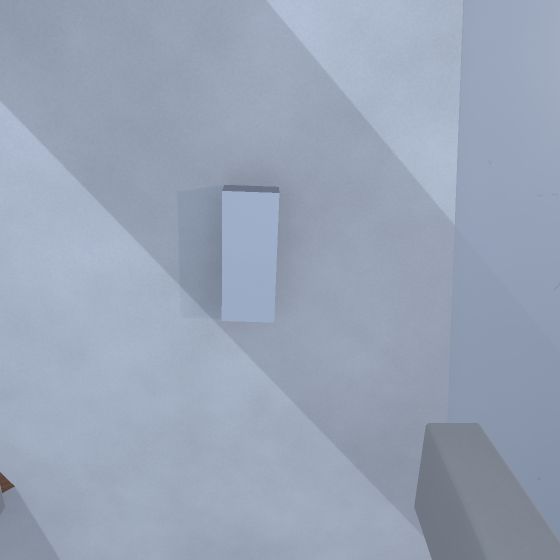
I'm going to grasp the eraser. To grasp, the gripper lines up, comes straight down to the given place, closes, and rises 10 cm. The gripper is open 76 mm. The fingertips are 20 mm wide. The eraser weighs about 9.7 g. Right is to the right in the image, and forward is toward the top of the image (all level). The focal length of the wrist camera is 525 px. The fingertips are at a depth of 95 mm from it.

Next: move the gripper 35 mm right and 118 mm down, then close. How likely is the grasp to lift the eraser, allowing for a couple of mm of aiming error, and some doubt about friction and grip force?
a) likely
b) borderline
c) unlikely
c

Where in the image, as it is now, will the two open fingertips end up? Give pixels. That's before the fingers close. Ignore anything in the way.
(234, 255) and (428, 257)

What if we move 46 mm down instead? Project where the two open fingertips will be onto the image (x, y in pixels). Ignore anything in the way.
(81, 344) and (373, 346)
